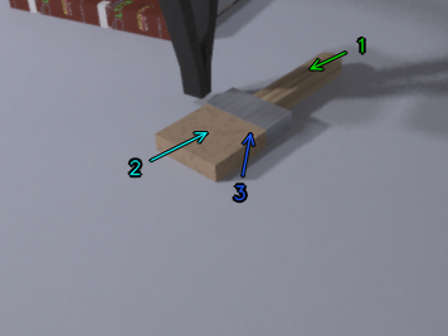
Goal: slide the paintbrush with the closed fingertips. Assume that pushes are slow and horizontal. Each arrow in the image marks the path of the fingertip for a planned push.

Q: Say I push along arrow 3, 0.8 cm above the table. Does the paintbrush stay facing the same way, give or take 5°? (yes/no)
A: no
